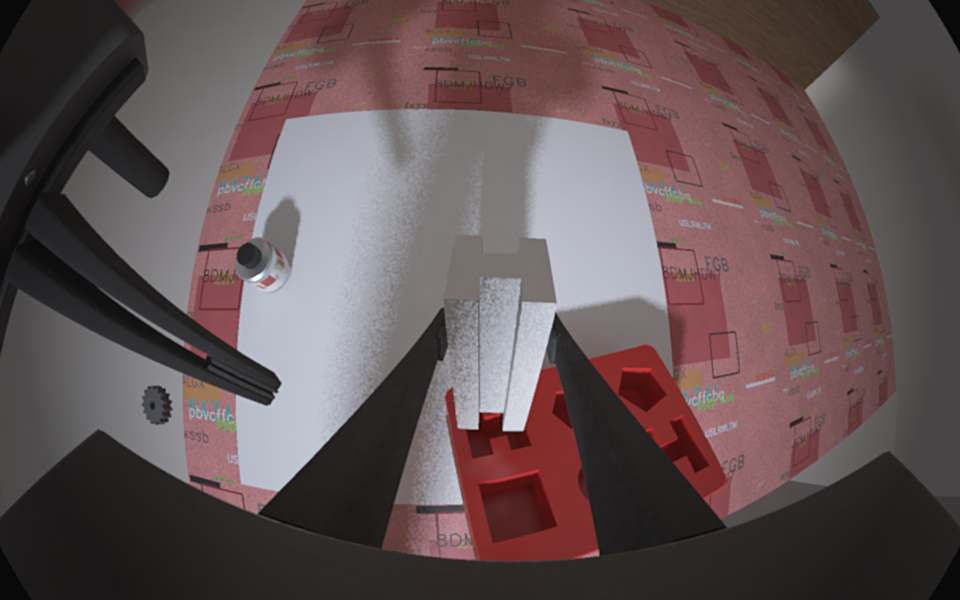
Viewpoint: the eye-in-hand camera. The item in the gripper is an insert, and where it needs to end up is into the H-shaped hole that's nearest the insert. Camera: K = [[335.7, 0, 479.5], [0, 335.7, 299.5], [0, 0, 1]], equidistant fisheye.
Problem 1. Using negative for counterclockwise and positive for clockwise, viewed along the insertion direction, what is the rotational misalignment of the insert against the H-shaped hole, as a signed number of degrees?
+15°
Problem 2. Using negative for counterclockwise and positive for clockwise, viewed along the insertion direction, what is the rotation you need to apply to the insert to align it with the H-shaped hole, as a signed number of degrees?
-15°
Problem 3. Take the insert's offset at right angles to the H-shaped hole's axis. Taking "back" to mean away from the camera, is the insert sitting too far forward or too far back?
too far back
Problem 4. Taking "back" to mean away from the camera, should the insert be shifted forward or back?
forward
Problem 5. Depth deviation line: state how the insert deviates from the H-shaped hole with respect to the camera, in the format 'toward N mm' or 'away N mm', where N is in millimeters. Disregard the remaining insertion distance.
away 1.2 mm
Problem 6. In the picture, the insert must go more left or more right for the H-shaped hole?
More right
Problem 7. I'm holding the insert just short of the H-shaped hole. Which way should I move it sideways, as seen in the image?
Right.
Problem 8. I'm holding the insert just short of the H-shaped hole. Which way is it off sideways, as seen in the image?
Left.
